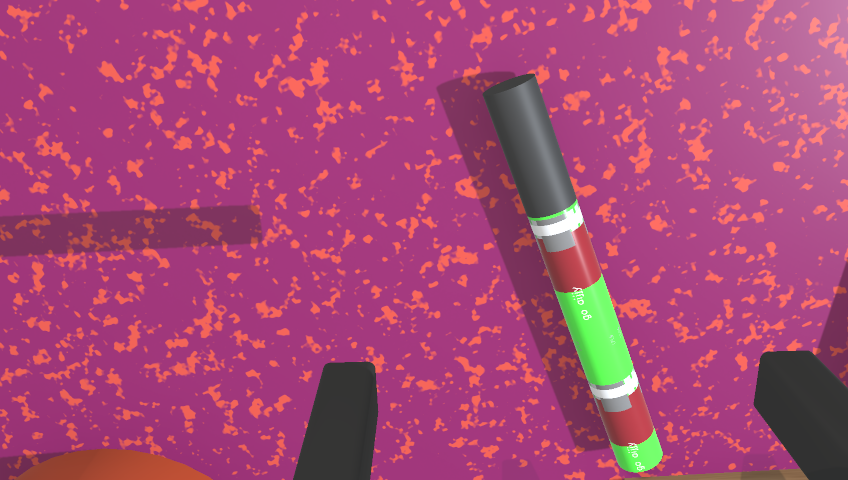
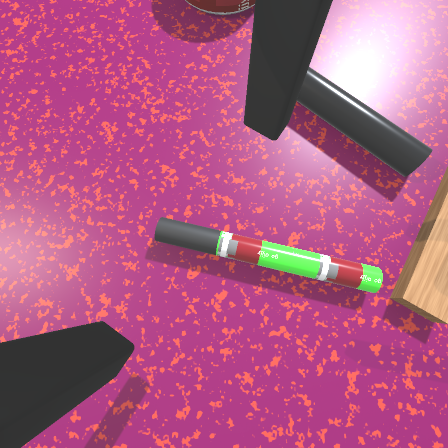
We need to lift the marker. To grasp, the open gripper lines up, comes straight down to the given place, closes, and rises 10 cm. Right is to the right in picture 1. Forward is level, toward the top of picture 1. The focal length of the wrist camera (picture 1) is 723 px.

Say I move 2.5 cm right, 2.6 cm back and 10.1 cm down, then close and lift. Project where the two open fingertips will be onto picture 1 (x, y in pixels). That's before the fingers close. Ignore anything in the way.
(476, 291) and (689, 286)

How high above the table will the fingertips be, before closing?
0.4 cm

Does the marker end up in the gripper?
Yes.

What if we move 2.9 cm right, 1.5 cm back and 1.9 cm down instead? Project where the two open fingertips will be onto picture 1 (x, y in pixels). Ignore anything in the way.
(515, 399) and (838, 391)

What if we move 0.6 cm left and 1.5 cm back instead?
(349, 453) and (710, 445)

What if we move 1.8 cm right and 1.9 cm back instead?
(469, 469) and (830, 461)

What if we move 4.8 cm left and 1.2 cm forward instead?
(112, 328) and (496, 318)

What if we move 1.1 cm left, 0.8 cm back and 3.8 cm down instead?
(343, 331) and (636, 323)

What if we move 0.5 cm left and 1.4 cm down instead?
(355, 350) and (698, 341)

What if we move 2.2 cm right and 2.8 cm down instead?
(486, 320) and (802, 311)
